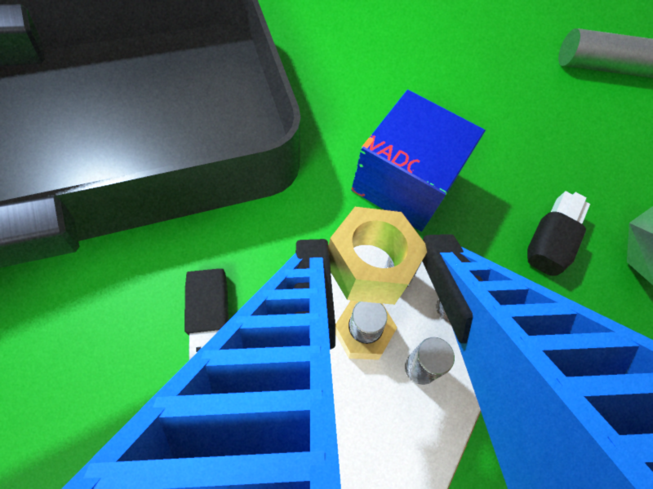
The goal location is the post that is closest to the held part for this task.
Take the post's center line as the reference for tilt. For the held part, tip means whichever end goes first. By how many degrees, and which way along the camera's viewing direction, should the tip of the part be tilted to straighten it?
9° away from the camera
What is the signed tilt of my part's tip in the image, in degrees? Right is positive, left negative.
-5°
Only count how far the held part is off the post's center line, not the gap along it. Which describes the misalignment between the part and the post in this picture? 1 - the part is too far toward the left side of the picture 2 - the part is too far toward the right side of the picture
1
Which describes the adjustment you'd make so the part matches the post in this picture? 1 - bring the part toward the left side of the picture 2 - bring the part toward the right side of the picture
2
